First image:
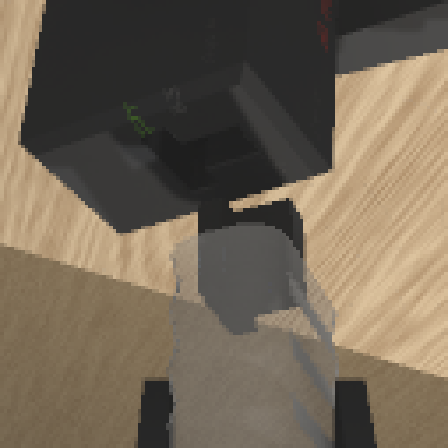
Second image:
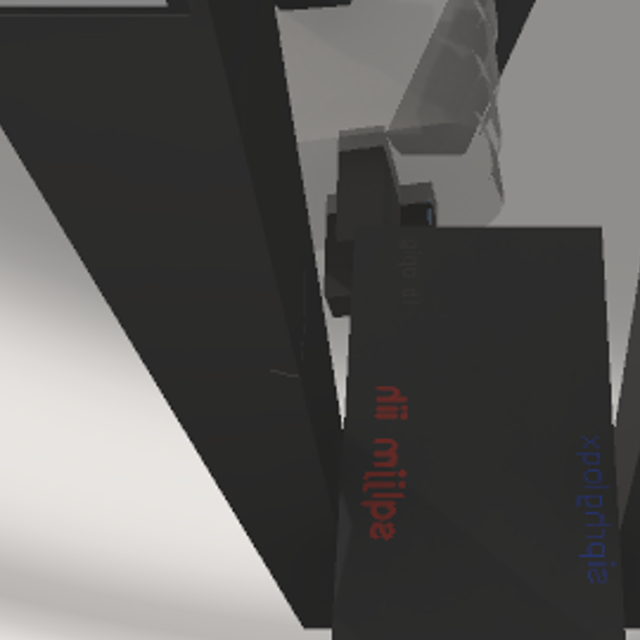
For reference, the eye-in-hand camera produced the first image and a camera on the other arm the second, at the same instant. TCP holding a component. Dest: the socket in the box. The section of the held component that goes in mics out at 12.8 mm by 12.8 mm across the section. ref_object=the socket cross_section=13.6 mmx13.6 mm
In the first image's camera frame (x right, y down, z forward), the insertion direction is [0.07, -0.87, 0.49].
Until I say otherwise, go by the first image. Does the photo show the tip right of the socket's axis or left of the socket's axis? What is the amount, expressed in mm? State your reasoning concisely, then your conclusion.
Tip at (256, 216), socket at (206, 153)
Gap along the axis ≈ 3.0 mm
Pushed straight in, it lands at (257, 199)
Its miss has a component of 54.5 px right
Scale that way ≈ 6.97 px/mm
Offset = 54.5 / 6.97 = 7.8 mm
=> Right, 7.8 mm
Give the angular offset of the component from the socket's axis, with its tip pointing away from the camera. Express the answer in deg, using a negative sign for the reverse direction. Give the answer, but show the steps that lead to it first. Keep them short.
If it were straight, the component would be seen about 54° from end-on
It's seen about 54° from end-on
Its rear end leans 54 - 54 = 0°
=> 0
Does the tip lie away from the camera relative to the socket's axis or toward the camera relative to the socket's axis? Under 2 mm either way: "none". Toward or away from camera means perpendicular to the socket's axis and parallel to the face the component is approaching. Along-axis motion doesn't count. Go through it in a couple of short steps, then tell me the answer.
The first image: tip at (256, 216), socket at (206, 153)
The second image: tip at (372, 277), socket at (482, 305)
Let g be the gap along the axis, d the offset away from the first image's camera, and s the offset to the right in the first image
s ≈ 7.8 mm
In the first image it looks 8.3 mm out along the axis: 0.78 g + 0.62 d - 0.02 s = 8.3
In the second image it looks 3.0 mm out along the axis: 0.73 g - 0.37 d + 0.57 s = 3.0
Solving: g = 3.0 mm, d = 9.8 mm
=> Away
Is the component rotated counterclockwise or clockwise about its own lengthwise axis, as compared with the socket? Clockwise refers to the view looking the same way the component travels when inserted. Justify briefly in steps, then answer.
Across its tip, its midline runs from (217, 226) to (295, 207)
Matched to the socket, that would run from (220, 229) to (293, 203)
So it's rolled about 8° clockwise
=> Clockwise
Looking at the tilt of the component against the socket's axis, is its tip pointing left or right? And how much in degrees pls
Left, 4°
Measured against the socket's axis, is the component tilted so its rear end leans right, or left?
Right
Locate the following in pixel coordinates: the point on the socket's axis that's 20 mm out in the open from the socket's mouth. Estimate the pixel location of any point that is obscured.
(194, 273)
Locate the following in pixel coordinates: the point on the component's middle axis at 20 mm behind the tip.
(257, 334)
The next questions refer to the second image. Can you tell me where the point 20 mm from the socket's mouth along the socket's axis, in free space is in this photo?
(482, 175)
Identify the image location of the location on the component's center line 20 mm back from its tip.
(374, 140)
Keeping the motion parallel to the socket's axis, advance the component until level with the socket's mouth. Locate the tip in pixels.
(371, 297)
